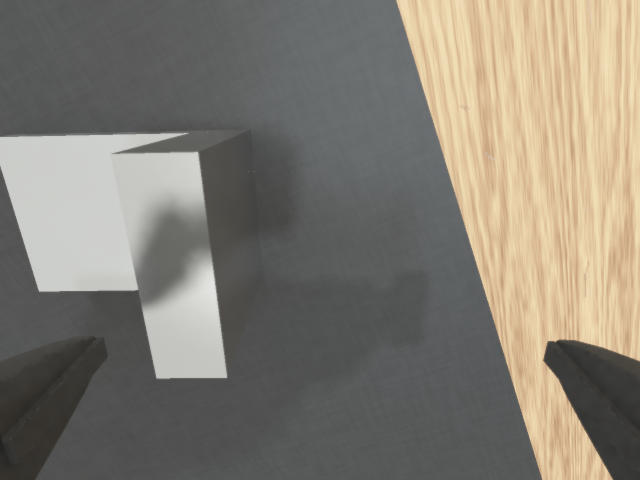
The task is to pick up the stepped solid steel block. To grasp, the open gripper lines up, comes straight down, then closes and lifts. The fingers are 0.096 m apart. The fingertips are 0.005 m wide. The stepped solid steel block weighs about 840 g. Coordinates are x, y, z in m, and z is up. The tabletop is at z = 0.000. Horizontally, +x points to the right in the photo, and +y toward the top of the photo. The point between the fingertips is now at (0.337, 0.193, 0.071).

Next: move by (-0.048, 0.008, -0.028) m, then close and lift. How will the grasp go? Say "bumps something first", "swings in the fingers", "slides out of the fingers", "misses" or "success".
success
